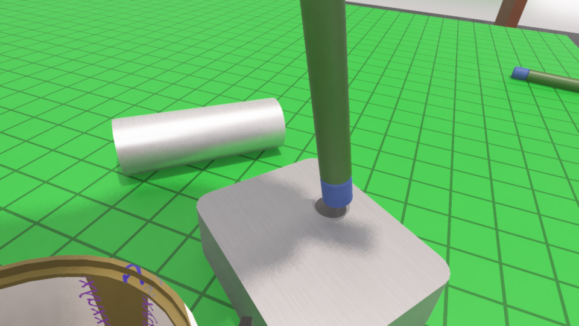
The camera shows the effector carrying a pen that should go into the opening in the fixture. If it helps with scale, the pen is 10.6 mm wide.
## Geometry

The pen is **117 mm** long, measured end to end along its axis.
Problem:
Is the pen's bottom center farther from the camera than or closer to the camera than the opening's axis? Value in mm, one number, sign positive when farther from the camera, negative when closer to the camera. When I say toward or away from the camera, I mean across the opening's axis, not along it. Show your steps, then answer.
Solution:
Bottom at [337, 198], opening at [331, 204]
Gap along the axis ≈ 5.9 mm
Pushed straight in, it lands at [335, 211]
Its miss has a component of 5.7 px closer to the camera
Scale that way ≈ 1.86 px/mm
Offset = 5.7 / 1.86 = 3.1 mm
Answer: -3.1
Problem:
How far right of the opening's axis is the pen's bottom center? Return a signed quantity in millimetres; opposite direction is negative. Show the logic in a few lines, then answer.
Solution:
Bottom at [337, 198], opening at [331, 204]
Gap along the axis ≈ 5.9 mm
Pushed straight in, it lands at [335, 211]
Its miss has a component of 5.3 px right
Scale that way ≈ 2.77 px/mm
Offset = 5.3 / 2.77 = 1.9 mm
Answer: 1.9
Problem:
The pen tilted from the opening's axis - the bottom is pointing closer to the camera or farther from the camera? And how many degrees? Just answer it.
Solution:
Farther, 5°
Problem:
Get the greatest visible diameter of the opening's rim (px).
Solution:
32 px
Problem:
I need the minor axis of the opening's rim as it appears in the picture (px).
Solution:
21 px
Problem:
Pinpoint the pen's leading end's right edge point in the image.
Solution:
[349, 199]
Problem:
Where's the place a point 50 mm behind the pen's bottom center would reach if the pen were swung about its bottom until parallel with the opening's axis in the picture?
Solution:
[361, 58]
